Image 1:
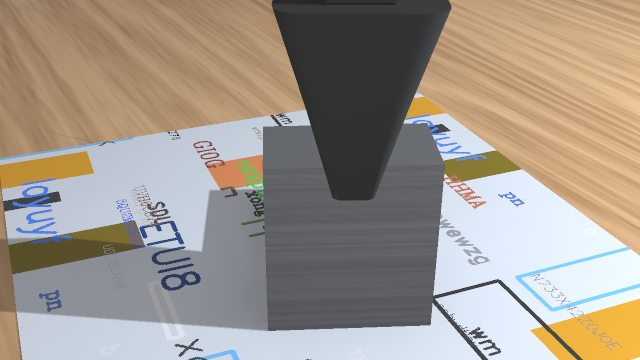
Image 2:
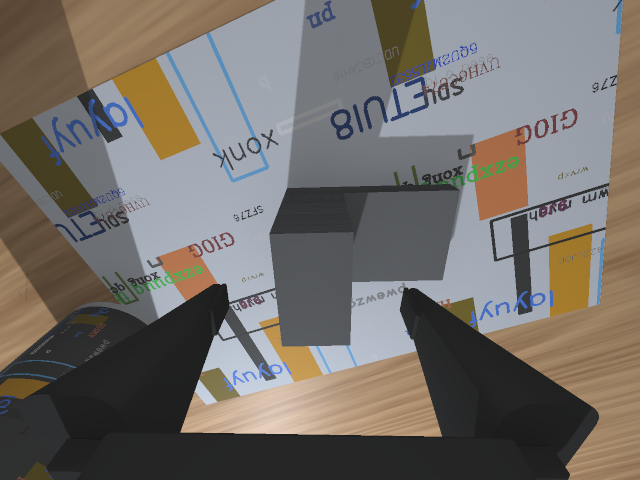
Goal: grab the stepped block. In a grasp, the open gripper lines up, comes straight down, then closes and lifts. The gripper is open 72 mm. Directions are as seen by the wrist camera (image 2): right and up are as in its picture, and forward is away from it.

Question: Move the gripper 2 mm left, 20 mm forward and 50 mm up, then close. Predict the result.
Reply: It's held firmly, and lifts cleanly.

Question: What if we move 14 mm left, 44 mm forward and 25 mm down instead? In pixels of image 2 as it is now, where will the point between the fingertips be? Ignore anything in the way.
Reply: (291, 324)

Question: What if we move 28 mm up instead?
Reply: (315, 230)
